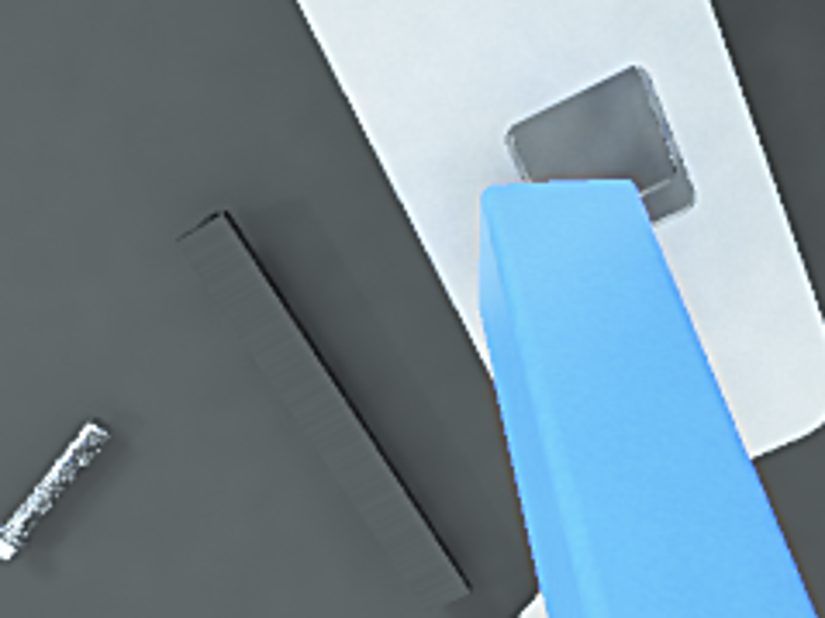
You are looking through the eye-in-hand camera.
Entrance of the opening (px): (602, 169)
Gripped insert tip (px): (555, 251)
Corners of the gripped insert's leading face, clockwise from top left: (479, 185), (638, 178), (622, 310), (478, 319)
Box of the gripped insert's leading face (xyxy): [478, 178, 638, 319]
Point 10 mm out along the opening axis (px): (610, 186)
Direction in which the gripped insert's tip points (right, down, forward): [-0.17, -0.73, 0.66]
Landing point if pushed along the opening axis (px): (551, 233)
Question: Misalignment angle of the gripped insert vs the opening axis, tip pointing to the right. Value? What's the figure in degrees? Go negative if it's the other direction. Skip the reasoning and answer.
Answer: -7.3
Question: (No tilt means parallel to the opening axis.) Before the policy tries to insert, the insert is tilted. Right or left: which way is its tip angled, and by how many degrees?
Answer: Left, 7.3 degrees
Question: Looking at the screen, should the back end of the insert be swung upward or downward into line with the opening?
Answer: upward
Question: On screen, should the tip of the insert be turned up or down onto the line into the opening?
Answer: down
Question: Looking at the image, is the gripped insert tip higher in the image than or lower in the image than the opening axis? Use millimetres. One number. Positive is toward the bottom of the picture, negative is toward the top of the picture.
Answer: 7.9
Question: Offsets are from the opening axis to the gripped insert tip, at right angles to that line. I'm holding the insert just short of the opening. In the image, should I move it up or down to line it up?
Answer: up
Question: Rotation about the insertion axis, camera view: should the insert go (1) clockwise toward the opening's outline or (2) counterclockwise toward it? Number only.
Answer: 2
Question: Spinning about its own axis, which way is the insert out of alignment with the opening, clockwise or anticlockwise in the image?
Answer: It's out clockwise.
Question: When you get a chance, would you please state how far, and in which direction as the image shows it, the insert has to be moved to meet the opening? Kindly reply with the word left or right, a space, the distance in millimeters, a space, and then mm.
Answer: right 6.3 mm
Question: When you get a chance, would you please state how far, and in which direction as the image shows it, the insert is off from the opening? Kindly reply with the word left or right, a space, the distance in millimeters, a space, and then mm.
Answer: left 6.3 mm
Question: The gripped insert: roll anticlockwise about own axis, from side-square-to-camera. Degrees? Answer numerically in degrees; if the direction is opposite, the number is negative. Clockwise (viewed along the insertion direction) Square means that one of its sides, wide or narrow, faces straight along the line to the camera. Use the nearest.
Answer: -18.3
